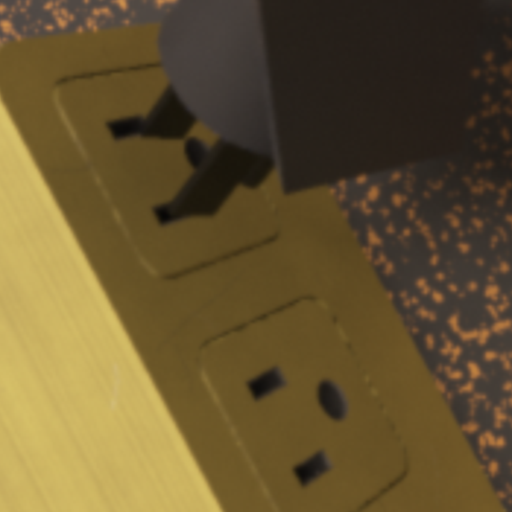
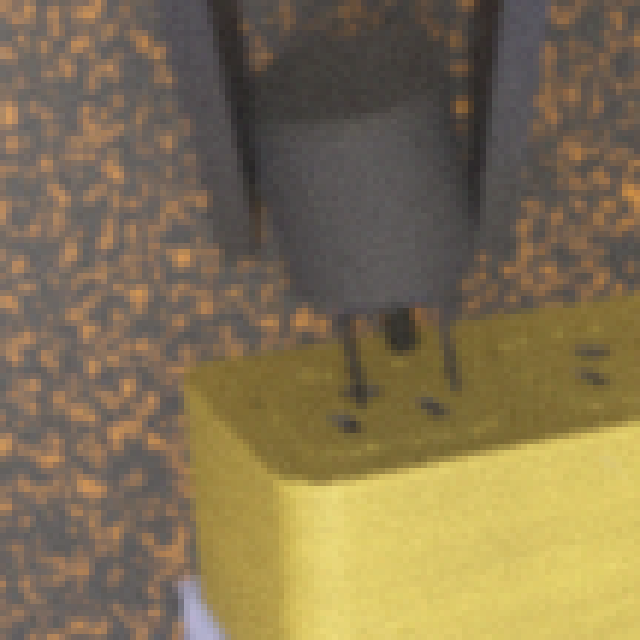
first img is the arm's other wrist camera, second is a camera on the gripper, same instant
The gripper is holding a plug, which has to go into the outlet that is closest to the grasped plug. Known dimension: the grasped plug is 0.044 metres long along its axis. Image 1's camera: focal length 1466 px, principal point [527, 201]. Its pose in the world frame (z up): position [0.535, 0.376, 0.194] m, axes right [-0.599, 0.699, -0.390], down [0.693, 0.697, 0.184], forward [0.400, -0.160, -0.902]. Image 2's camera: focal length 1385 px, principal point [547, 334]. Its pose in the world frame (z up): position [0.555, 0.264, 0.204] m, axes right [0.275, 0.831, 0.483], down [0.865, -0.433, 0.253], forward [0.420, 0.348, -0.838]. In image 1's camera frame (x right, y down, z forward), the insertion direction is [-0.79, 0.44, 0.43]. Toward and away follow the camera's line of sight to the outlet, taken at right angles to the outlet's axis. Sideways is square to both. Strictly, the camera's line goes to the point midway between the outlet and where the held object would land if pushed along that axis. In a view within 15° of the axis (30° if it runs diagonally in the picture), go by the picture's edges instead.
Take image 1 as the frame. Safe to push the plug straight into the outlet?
No. Swing the plug's tail end 15° toward the bottom of the picture and 8° further from the camera, pivoting on its tip. Twist it 21° anticlockwise, as seen from its tail end. Move the plug 3.8 mm toward the top of the picture and 2.3 mm further from the camera. Then slide it straight in.
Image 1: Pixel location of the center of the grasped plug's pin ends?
[208, 175]
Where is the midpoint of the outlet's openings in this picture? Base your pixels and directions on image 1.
[174, 163]
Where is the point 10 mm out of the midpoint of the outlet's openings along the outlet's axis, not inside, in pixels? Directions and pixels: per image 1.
[226, 129]
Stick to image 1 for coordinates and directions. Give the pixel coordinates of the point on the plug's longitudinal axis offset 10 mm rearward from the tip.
[243, 129]
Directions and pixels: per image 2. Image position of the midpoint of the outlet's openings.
[376, 404]
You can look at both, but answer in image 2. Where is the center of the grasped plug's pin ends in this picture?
[406, 368]
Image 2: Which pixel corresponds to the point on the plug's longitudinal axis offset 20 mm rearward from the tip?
[380, 243]
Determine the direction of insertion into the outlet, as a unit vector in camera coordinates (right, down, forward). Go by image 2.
[0.00, 0.96, 0.29]
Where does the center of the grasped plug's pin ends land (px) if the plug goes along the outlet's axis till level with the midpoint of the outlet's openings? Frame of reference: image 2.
[408, 402]
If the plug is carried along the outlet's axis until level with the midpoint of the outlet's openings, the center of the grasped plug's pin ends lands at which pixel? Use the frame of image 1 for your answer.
[182, 192]
